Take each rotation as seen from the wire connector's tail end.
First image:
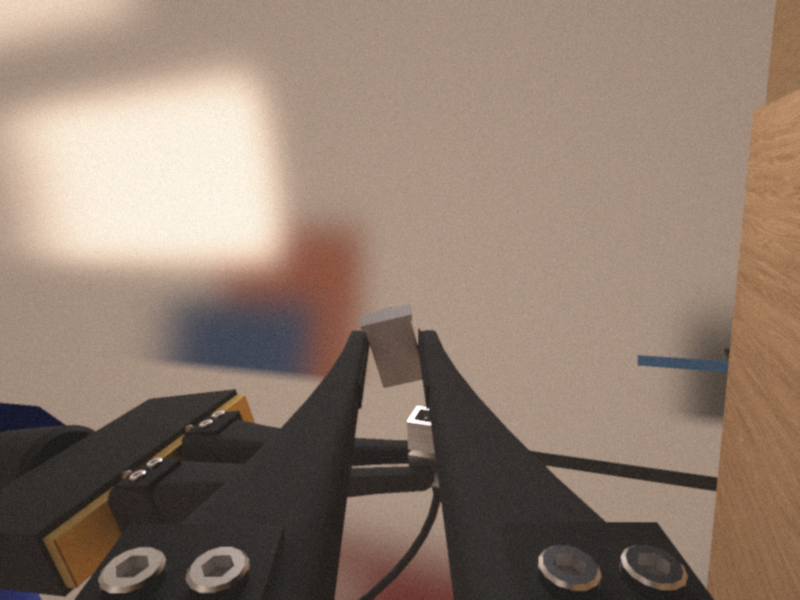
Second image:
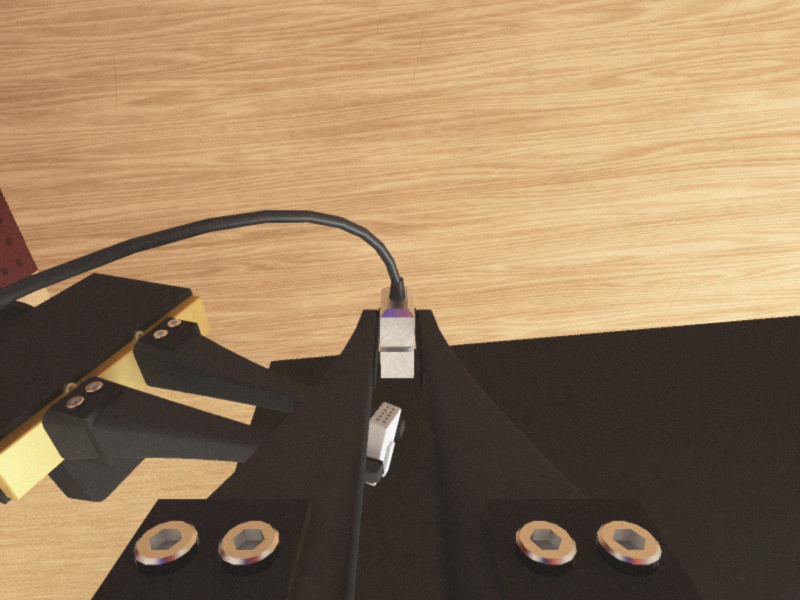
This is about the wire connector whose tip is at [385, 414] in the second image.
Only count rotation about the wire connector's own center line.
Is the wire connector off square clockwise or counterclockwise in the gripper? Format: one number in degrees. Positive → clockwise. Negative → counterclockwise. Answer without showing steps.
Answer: -1.5
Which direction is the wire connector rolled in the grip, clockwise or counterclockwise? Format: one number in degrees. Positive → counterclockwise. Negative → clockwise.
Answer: 1.5
